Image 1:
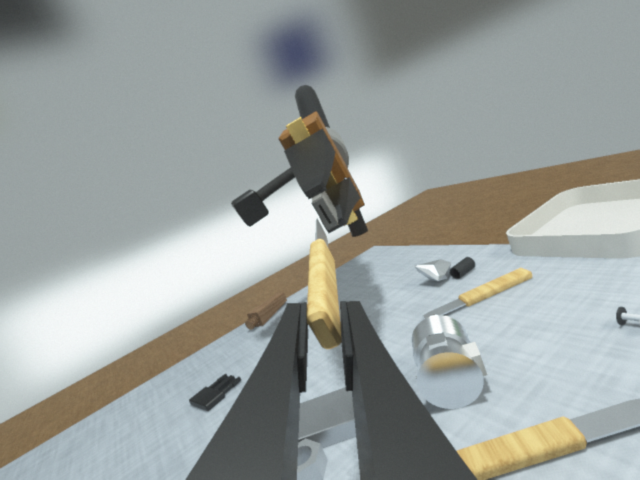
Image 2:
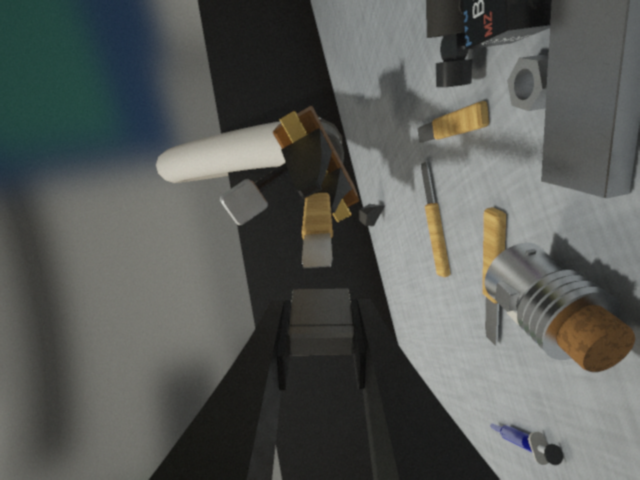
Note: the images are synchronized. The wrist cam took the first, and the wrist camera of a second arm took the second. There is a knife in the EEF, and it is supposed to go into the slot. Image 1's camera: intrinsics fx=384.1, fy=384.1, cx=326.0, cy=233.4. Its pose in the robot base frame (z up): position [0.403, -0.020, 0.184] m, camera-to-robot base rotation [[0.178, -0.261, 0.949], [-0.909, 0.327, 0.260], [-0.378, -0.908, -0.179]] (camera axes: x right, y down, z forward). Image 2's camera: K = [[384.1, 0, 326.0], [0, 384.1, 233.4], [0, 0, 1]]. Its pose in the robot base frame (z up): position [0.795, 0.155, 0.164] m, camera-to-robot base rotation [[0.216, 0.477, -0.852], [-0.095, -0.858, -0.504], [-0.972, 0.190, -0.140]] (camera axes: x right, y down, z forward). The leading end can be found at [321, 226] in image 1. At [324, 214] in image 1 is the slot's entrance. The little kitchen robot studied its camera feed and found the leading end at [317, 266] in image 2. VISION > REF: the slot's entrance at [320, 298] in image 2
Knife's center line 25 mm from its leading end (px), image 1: [321, 241]
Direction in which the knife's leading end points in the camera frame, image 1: [-0.02, -0.38, 0.93]
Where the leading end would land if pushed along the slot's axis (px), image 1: [321, 213]
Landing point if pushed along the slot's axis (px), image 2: [316, 293]

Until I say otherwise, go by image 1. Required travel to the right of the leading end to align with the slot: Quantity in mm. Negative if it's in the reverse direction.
2.6
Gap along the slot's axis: 25.3 mm
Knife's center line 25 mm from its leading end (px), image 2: [317, 245]

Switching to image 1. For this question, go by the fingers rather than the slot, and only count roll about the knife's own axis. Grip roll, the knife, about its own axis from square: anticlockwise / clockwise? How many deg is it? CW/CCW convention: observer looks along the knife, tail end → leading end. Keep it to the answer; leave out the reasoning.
25° anticlockwise
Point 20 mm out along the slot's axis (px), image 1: [325, 224]

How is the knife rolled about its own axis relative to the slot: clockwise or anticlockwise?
Clockwise

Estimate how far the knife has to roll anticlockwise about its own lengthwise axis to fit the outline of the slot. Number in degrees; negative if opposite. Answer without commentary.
4
